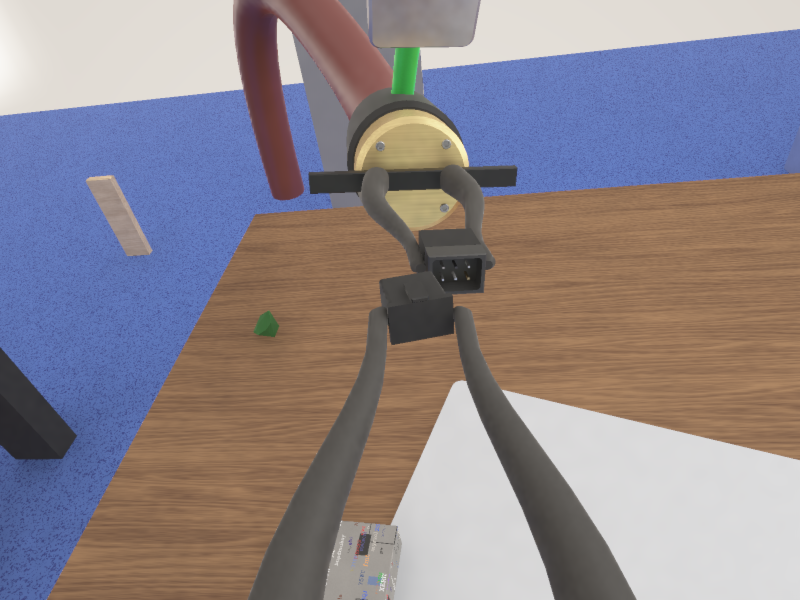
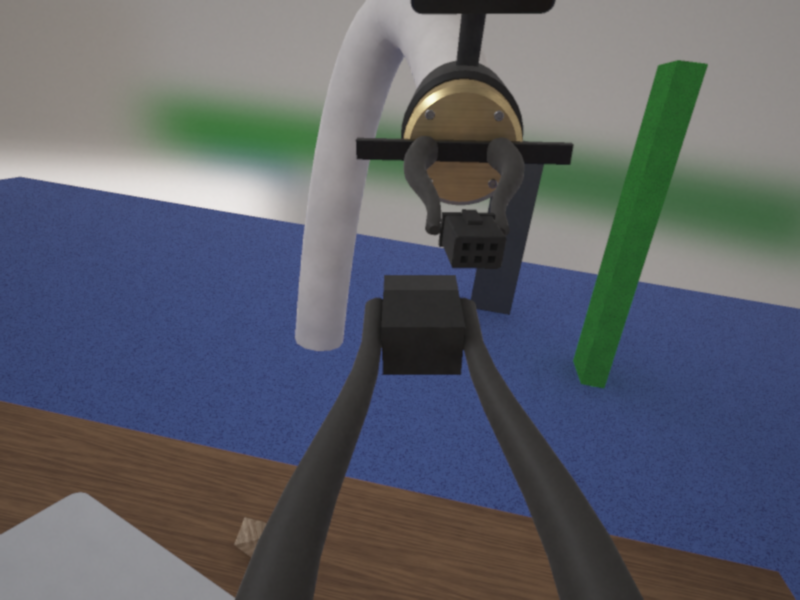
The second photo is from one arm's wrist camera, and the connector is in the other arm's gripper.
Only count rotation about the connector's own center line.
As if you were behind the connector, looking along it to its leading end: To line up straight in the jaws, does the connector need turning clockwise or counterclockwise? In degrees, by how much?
clockwise, 4°
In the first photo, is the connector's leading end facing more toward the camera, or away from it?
away
